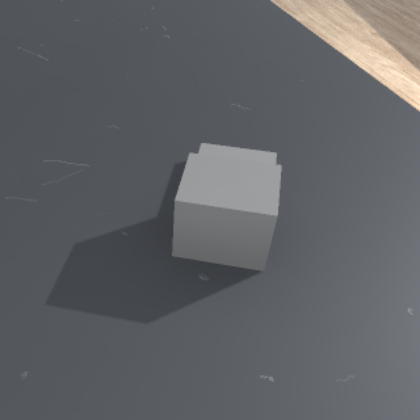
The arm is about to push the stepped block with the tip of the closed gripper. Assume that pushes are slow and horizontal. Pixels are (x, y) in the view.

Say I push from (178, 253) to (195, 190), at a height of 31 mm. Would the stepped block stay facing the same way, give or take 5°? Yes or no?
No
